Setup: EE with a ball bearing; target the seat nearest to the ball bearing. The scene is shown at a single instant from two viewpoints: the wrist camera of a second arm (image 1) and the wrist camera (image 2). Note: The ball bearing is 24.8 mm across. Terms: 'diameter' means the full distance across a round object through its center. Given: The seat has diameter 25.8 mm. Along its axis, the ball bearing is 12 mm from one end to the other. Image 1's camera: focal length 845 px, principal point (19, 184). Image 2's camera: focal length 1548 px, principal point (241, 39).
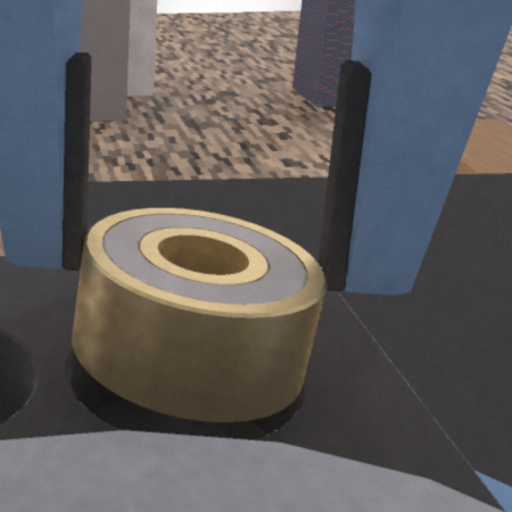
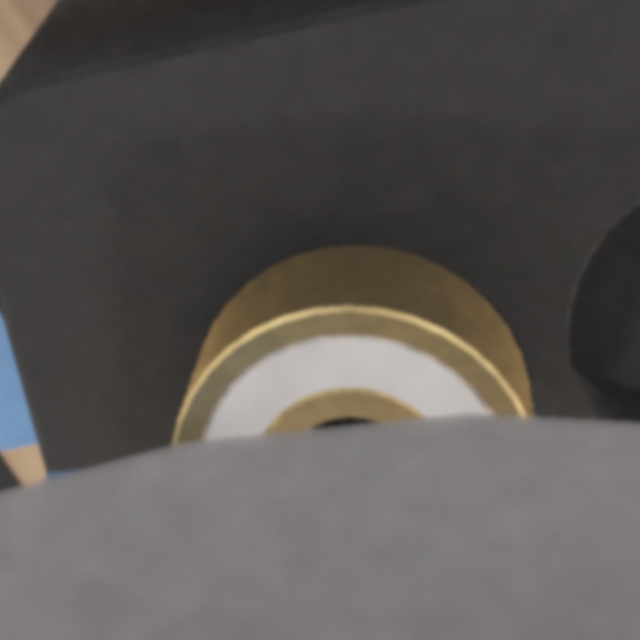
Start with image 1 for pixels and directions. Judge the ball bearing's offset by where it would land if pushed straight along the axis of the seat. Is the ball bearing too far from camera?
No

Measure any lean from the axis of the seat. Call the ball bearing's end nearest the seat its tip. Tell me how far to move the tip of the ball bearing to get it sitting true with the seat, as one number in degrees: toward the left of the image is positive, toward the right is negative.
-6°

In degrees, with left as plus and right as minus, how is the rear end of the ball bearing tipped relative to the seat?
-6°

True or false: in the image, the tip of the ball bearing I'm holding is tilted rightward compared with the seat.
False
